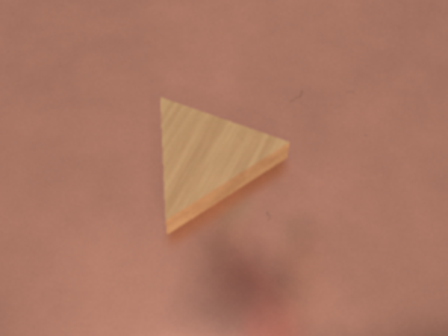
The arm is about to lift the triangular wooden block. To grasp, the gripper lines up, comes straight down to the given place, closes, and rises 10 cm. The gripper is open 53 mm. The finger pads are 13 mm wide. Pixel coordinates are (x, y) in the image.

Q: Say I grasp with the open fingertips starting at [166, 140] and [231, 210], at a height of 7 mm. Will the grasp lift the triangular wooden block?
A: No
